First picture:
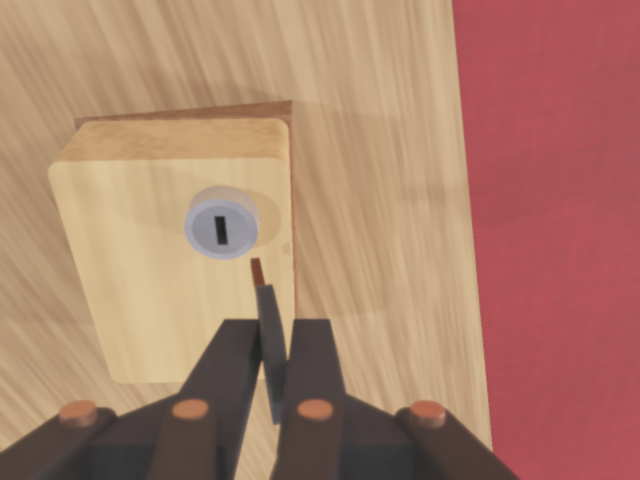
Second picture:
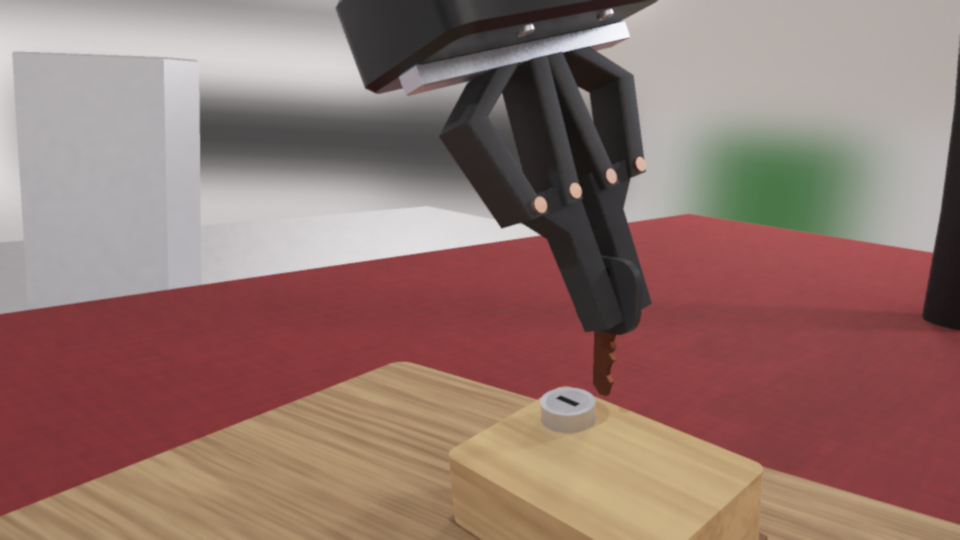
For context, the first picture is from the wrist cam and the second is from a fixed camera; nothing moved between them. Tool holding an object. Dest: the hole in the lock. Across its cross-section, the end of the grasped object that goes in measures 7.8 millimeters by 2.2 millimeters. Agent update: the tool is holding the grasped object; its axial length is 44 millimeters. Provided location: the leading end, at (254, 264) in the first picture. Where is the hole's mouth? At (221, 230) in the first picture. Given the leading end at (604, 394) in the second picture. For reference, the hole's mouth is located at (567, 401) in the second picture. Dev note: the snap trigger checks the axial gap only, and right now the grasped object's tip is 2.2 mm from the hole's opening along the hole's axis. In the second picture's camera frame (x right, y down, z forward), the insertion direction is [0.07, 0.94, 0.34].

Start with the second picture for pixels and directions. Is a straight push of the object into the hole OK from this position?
No. Tilt the object's tail end 3° to the left and 10° toward the viewer, pivoting on its leading end. Shift the object 11.6 mm to the left. Then push it straight in.
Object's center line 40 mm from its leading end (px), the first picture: (278, 380)
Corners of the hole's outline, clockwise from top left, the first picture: (213, 216), (225, 215), (228, 244), (217, 244)
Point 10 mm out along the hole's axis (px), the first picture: (216, 255)
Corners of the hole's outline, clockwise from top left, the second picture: (555, 398), (560, 395), (580, 403), (575, 406)
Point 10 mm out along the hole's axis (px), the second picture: (566, 373)
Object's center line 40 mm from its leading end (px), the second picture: (608, 270)
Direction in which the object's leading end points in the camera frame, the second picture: [0.00, 0.98, 0.18]
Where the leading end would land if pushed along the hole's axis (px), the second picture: (604, 400)
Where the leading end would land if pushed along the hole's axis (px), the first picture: (255, 259)
